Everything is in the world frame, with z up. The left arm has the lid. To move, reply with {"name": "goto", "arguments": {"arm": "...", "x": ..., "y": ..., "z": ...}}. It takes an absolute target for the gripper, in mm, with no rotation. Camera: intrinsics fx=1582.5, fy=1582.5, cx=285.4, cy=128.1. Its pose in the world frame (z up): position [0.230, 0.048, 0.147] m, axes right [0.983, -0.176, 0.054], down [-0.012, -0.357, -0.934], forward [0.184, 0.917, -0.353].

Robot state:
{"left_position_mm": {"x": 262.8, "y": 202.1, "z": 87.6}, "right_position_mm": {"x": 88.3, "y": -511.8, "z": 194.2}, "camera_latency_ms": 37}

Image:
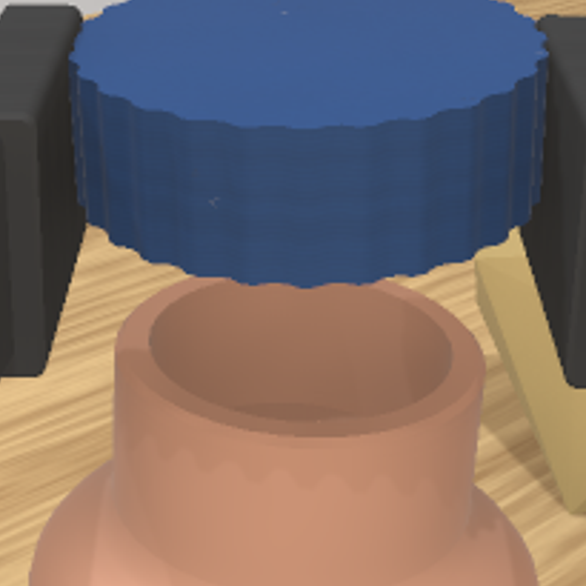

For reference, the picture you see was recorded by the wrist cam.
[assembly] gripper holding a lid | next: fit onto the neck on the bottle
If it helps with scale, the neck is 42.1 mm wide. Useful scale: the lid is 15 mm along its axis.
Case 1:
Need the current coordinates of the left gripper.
{"x": 262.8, "y": 202.1, "z": 87.6}
